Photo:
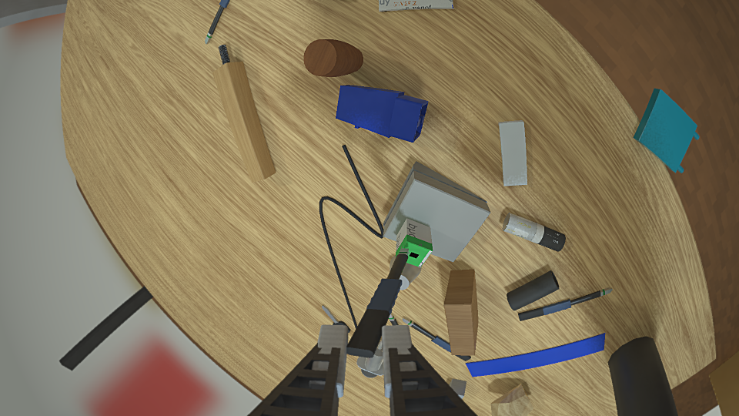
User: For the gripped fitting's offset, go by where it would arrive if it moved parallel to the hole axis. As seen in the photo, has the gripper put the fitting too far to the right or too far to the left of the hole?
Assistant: It has put it too far to the left.
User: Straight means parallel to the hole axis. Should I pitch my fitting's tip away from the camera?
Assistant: No.
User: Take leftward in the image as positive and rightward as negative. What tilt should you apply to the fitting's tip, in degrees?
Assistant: 8°
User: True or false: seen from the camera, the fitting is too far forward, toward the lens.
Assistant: True
